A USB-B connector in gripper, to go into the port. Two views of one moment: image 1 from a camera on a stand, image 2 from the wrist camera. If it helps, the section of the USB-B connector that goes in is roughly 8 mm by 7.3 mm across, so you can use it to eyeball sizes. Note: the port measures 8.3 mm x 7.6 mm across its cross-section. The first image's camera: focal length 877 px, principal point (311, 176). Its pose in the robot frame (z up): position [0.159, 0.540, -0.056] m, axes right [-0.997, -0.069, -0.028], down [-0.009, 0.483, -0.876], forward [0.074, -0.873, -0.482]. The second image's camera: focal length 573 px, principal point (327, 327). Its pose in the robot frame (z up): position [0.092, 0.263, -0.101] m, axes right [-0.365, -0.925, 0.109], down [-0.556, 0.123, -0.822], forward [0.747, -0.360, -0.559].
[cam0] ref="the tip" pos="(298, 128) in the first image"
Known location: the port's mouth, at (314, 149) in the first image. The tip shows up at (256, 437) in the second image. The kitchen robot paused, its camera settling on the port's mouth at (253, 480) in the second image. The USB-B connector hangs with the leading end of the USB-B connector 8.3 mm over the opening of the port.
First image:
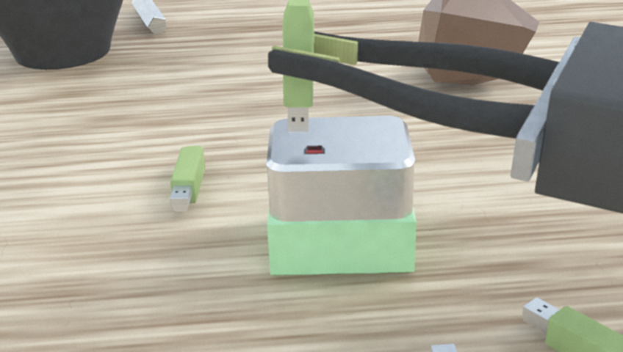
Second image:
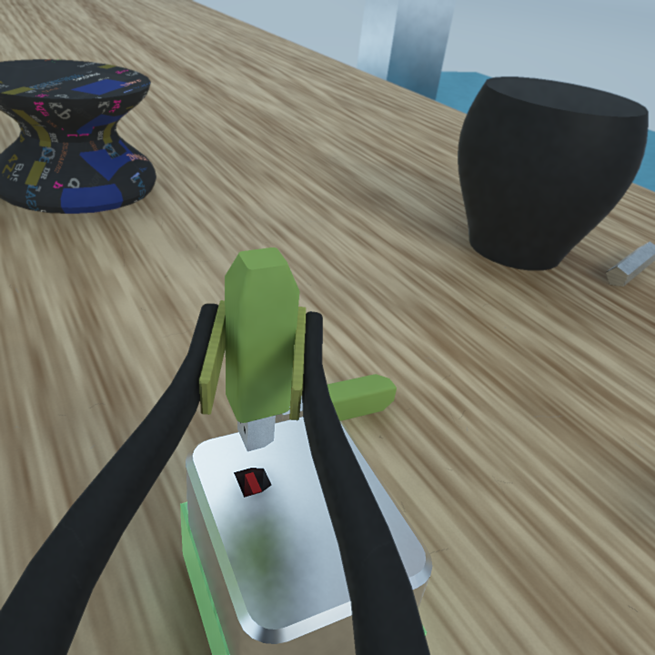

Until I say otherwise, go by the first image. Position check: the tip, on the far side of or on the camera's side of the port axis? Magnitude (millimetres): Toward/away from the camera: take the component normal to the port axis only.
3 mm to the far side

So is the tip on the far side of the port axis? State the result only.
Yes

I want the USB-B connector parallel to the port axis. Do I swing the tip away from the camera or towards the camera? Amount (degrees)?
1.6° towards

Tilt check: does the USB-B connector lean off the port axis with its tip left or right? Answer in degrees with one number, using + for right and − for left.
-2.2

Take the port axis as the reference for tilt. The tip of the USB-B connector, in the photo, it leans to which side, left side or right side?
left
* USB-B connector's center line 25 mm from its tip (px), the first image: (298, 69)
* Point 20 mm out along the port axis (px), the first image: (313, 103)
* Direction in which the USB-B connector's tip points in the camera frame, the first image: [-0.01, 0.86, 0.51]
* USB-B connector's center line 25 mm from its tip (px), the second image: (259, 361)
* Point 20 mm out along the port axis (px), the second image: (256, 421)
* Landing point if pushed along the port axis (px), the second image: (254, 460)
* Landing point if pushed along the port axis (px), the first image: (299, 147)
